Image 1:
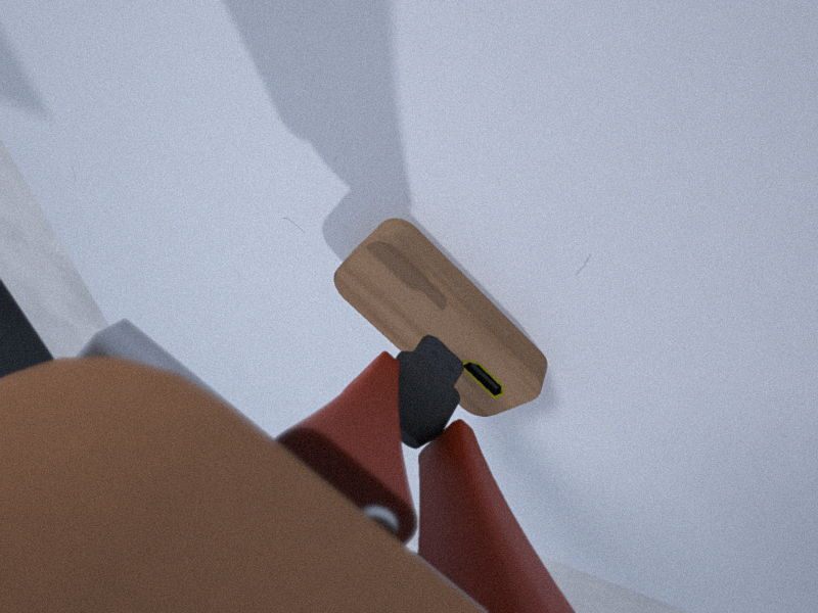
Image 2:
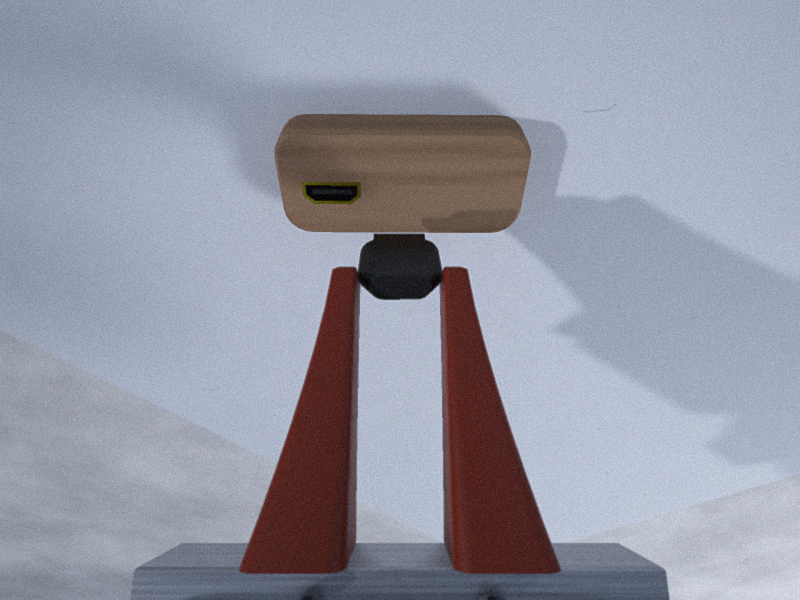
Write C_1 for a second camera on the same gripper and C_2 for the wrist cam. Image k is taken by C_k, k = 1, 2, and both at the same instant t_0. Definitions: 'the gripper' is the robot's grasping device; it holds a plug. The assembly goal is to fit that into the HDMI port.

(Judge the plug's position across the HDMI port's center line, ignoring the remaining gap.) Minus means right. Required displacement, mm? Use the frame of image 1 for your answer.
-13 mm

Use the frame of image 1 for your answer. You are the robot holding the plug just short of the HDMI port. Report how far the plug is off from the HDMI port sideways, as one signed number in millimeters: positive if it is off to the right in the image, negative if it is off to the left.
-13 mm

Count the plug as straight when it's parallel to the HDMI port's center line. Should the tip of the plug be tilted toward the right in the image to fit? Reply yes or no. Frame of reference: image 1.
no

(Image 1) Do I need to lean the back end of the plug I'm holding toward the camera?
Yes.

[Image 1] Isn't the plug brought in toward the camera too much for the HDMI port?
Yes

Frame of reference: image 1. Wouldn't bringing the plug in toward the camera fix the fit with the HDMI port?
No

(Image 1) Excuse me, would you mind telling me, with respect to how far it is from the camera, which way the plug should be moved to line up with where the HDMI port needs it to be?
Farther from the camera
